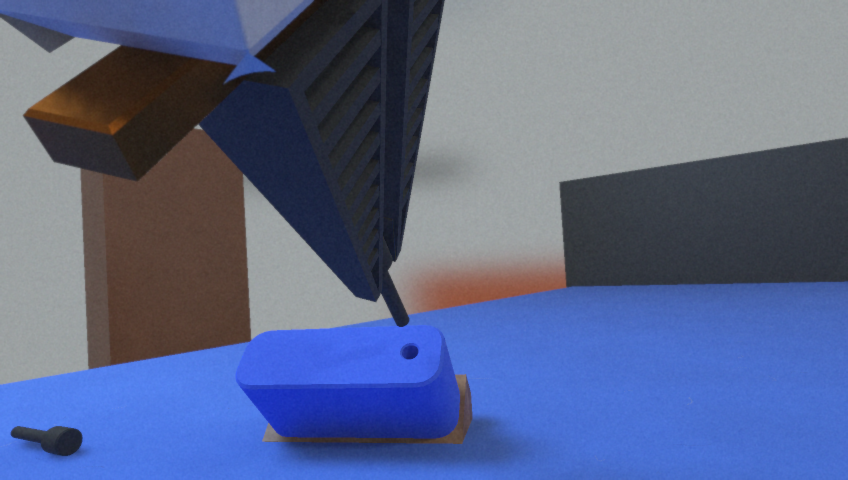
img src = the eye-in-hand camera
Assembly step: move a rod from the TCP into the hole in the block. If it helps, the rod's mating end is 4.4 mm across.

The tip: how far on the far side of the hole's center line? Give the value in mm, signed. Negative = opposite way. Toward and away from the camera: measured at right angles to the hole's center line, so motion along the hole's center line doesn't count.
3.2
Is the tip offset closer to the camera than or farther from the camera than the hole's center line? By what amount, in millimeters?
Farther, 3.2 mm
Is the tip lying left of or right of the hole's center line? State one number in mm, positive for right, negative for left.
1.0
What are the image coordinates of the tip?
x=402, y=320
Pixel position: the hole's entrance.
x=409, y=351
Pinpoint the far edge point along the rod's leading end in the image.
x=400, y=315
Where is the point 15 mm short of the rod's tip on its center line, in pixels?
x=388, y=290
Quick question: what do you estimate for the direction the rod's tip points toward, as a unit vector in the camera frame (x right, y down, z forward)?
[0.23, 0.67, 0.71]
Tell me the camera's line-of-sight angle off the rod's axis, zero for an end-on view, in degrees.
38.4°
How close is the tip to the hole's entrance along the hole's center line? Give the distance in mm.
10.9 mm
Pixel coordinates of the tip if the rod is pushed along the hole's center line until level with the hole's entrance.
x=410, y=342
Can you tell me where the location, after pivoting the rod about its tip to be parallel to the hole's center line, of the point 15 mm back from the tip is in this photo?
x=390, y=287
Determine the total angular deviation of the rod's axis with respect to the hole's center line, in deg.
4.2°
